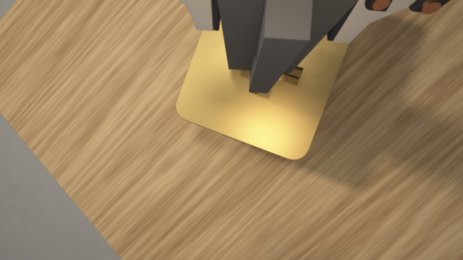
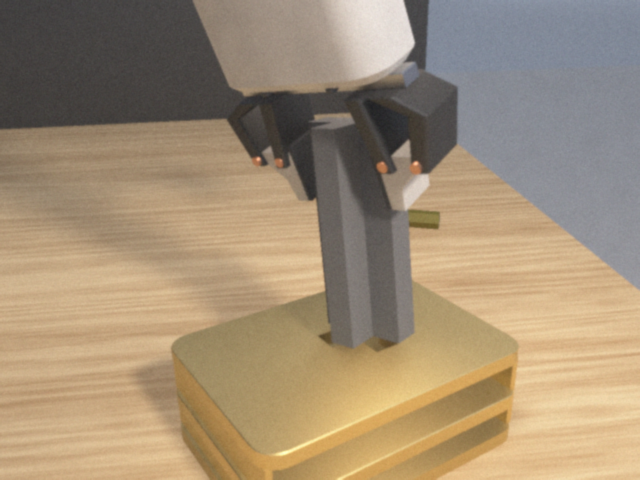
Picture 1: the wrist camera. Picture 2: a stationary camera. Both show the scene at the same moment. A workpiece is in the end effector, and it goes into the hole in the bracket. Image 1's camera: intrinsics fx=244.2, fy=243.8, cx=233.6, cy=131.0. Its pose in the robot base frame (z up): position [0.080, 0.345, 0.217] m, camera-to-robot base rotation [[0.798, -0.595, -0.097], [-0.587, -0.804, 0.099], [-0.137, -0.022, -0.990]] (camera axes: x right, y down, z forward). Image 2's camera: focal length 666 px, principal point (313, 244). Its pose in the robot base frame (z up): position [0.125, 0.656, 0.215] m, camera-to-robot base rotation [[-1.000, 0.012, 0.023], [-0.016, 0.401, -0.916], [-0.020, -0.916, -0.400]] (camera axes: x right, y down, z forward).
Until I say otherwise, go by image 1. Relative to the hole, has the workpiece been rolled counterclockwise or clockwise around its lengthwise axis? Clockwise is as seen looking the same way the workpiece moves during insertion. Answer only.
Counterclockwise
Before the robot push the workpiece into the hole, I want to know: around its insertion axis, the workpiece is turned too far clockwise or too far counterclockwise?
Too far counterclockwise
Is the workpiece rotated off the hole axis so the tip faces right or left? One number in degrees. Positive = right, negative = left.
-6.8
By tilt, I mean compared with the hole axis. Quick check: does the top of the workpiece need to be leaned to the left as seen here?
Yes.
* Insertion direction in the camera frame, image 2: [0.02, 0.92, 0.40]
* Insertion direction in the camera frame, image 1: [0.14, 0.02, 0.99]
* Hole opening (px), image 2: (360, 328)
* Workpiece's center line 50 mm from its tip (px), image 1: (269, 31)
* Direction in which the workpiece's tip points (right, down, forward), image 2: [0.10, 0.95, 0.31]
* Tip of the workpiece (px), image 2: (370, 327)
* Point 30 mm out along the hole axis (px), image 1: (271, 52)
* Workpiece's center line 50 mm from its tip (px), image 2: (362, 225)
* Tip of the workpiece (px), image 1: (260, 61)
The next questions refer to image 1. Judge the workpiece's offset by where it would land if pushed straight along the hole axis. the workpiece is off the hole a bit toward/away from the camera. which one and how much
away, 2.9 mm
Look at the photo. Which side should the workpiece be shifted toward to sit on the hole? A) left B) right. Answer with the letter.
B
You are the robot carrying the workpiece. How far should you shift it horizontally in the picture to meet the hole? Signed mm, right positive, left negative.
+7.0 mm
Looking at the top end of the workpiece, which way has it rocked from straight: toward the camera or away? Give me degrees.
Toward the camera, 1.9°
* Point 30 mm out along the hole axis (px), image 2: (361, 272)
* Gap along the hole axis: 4.2 mm
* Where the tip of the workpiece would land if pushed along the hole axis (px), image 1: (260, 63)
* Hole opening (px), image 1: (270, 67)
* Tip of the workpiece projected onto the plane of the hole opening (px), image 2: (370, 335)
